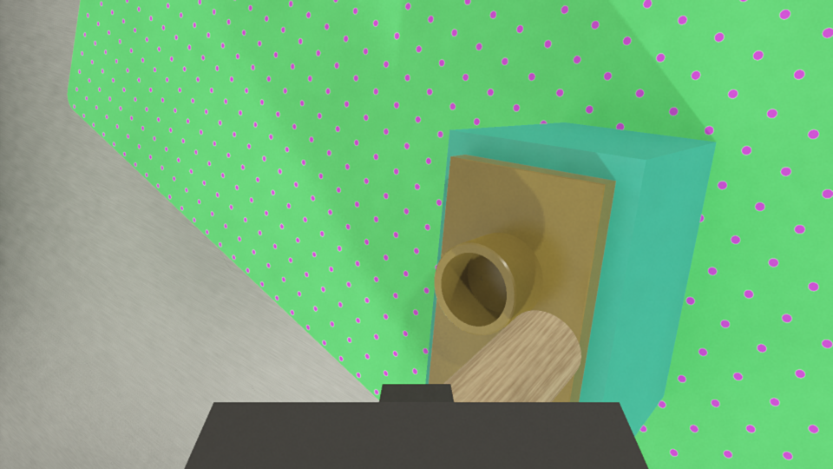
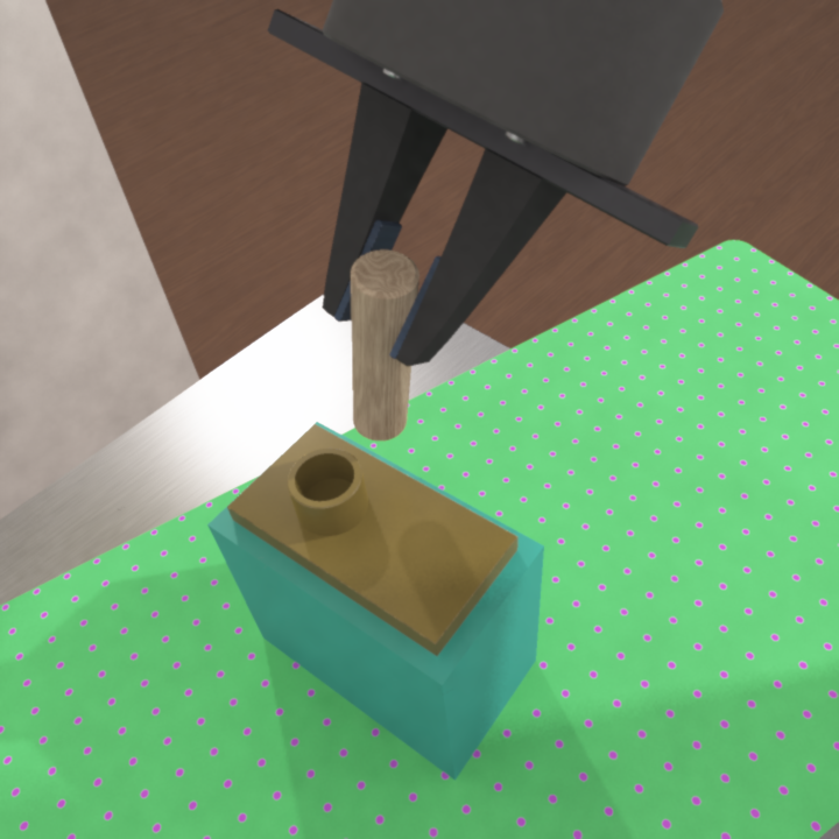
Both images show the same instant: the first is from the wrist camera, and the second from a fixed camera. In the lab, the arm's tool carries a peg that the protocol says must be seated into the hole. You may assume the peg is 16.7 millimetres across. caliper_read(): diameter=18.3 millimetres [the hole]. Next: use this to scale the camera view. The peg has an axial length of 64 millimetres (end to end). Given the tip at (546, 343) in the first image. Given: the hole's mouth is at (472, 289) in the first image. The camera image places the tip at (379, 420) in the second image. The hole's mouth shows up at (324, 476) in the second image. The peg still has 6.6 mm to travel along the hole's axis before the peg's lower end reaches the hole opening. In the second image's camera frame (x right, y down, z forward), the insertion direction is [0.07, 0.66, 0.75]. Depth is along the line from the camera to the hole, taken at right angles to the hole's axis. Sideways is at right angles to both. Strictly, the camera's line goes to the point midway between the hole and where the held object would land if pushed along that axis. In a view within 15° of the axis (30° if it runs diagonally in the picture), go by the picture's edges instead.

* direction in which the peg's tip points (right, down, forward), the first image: [0.59, -0.34, 0.73]
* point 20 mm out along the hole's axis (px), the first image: (425, 311)

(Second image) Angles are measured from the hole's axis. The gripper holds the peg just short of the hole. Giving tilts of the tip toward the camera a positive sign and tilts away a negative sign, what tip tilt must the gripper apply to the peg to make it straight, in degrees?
+8°

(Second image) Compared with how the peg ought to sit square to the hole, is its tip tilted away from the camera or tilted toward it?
Away from the camera
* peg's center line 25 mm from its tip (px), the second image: (381, 370)
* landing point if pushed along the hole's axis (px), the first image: (558, 334)

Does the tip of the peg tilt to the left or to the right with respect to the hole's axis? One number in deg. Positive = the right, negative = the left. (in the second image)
-6

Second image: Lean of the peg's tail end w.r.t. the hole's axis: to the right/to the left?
right
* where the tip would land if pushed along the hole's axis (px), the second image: (382, 434)

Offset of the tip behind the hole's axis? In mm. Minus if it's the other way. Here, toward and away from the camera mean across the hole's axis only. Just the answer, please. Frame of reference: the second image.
11.5

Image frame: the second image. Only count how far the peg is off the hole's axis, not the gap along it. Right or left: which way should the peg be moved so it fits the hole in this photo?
left
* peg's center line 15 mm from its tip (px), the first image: (512, 379)
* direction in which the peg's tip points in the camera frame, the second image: [-0.07, 0.57, 0.82]

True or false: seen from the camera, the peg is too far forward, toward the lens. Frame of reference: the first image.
True

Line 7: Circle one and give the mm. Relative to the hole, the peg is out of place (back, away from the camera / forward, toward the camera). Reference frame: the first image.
Forward, toward the camera, 13.7 mm
